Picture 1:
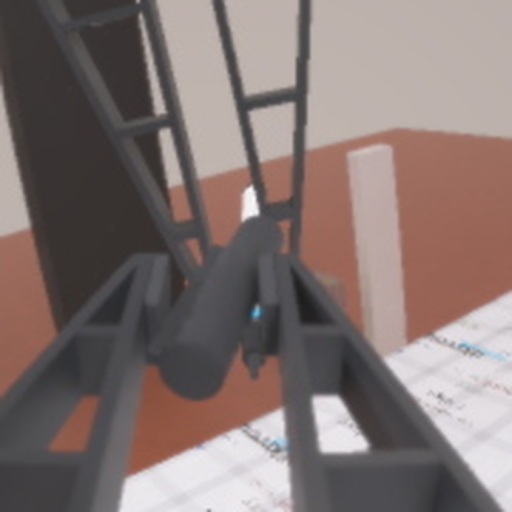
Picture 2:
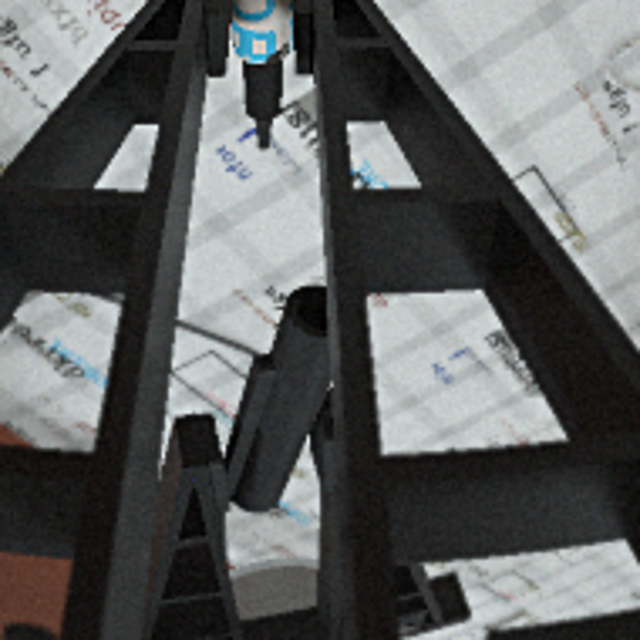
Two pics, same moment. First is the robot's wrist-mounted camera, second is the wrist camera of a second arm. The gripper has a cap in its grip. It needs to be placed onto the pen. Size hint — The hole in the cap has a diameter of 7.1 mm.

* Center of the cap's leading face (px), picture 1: (260, 237)
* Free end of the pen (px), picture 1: (254, 376)
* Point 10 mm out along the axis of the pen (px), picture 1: (253, 402)
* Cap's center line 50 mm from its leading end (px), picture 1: (192, 368)
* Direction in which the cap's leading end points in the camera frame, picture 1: [0.23, -0.43, 0.87]
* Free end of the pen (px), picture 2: (264, 146)
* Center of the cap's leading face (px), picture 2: (321, 309)
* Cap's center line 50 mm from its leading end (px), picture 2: (255, 487)
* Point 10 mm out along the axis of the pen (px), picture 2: (264, 191)
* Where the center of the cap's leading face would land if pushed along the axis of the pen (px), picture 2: (321, 304)
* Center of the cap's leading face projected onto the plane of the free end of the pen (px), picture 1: (260, 235)
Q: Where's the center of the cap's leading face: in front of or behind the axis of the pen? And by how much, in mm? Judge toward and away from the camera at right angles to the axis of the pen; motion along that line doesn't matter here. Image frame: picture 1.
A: In front, 34 mm
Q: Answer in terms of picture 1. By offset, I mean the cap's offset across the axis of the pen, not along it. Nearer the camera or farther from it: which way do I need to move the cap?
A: Farther from it.
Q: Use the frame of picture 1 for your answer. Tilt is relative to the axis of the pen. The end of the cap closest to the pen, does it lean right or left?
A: It leans right.
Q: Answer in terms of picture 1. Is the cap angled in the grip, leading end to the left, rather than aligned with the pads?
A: No
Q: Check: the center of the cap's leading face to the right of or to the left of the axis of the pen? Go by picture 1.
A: Right
